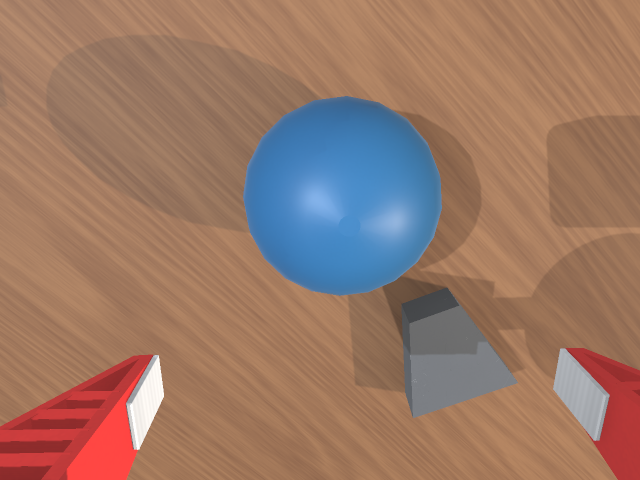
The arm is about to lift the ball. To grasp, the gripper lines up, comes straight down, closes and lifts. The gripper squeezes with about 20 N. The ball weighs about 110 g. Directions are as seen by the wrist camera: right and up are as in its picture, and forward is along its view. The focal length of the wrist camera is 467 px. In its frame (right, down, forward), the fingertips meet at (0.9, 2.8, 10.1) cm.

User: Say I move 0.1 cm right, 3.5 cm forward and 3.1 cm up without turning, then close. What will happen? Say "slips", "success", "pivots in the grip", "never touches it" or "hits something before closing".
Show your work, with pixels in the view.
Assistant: Open fingertips: (206, 233) and (500, 229)
Their height above the table: 7.4 cm
Way in: clear.
Between the pads: nothing. They close 0.3 cm short of it.
Answer: never touches it

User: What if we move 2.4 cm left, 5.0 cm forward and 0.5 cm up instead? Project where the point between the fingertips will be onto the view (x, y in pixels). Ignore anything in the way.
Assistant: (273, 314)

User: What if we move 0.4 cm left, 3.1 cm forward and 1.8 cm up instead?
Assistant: (335, 277)
